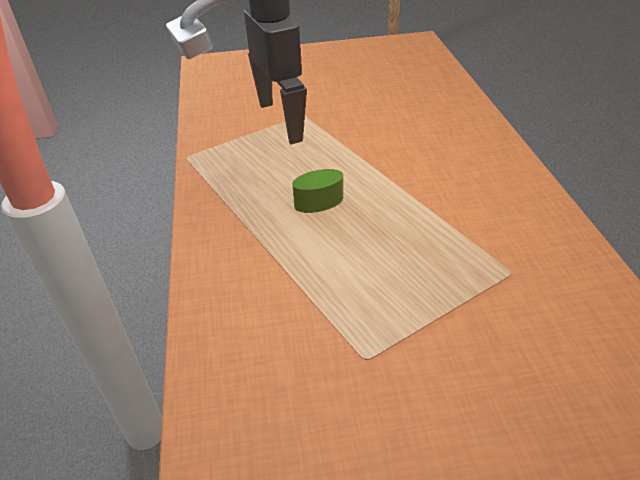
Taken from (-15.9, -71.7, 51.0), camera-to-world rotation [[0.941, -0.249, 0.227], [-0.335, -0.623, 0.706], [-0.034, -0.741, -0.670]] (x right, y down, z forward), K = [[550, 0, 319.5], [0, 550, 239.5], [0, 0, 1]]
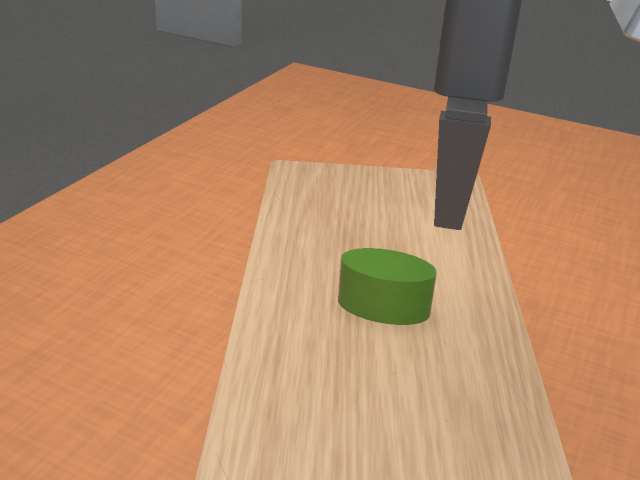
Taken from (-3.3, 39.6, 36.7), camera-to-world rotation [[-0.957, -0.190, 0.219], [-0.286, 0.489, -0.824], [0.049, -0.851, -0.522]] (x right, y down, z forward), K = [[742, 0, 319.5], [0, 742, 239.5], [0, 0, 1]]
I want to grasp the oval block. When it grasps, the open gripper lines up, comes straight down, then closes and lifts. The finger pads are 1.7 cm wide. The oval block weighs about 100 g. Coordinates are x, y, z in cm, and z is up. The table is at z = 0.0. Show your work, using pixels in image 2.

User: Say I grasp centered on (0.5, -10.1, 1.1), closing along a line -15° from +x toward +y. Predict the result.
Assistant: Open fingertips: (373, 283) and (489, 326)
Their height above the table: 1.1 cm
Way in: a finger hits the oval block at (374, 248).
Answer: A finger hits the oval block on the way in.
